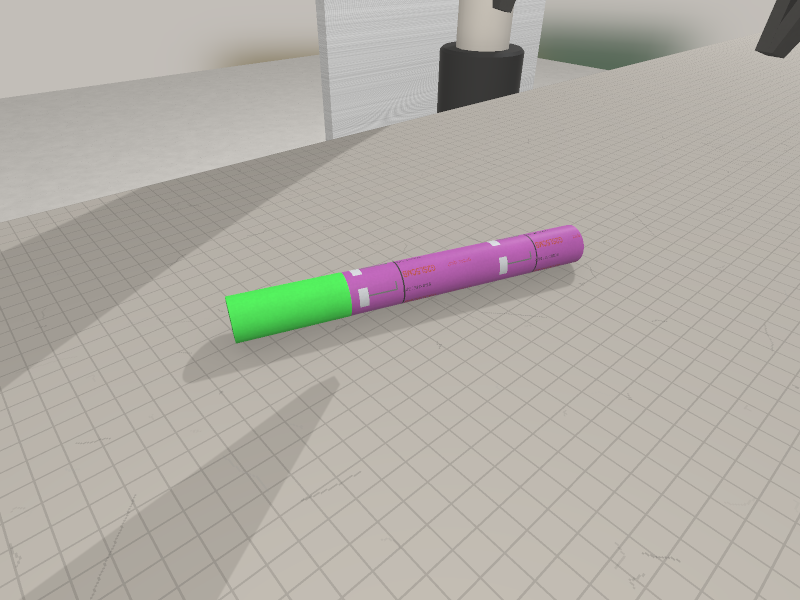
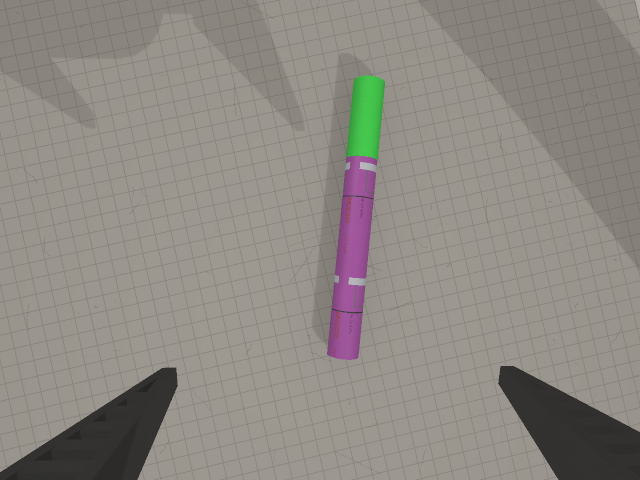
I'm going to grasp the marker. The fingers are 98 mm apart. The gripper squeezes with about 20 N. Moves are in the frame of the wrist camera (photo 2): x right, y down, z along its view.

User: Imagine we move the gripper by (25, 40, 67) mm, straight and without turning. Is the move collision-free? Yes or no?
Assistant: Yes
